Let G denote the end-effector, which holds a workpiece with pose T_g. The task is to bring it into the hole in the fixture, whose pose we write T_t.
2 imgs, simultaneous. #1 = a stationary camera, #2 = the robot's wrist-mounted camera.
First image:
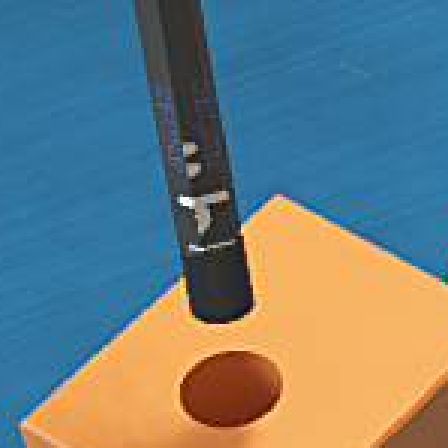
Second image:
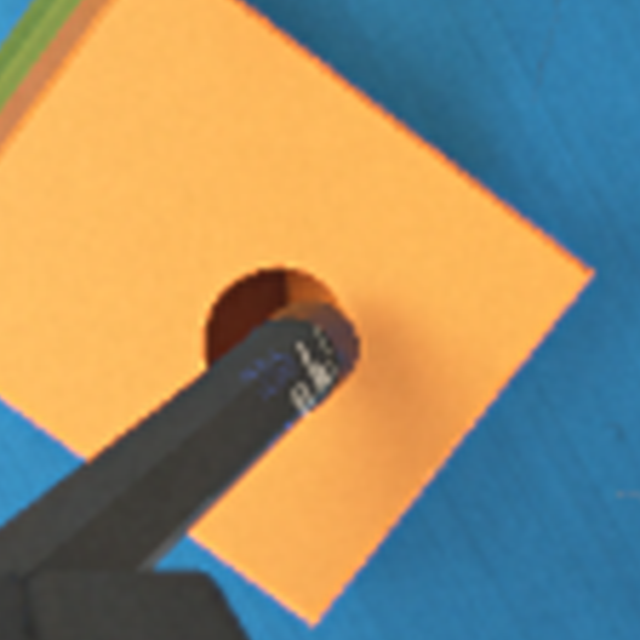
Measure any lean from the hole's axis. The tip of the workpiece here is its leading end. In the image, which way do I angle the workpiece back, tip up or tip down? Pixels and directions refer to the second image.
Tip down

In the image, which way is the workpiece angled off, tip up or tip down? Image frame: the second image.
Tip up

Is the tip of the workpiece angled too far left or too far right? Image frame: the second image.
Too far right

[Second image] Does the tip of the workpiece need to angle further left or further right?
Further left

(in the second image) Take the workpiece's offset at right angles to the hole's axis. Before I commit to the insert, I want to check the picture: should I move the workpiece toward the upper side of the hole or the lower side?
Move it toward the lower side in the picture.

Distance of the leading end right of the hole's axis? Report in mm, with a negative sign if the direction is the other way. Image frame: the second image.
1.0

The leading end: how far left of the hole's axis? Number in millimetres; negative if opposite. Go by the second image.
-1.0
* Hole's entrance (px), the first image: (231, 388)
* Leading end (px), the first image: (223, 312)
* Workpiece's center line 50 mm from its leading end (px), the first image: (171, 26)
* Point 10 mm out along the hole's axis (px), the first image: (221, 349)
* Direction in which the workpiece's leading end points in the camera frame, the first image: [0.06, 0.88, 0.47]
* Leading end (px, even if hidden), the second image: (313, 345)
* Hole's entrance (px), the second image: (275, 340)
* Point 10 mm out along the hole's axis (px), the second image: (289, 351)
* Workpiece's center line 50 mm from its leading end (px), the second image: (201, 443)
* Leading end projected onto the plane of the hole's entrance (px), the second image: (284, 323)
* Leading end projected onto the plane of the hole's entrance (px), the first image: (242, 393)
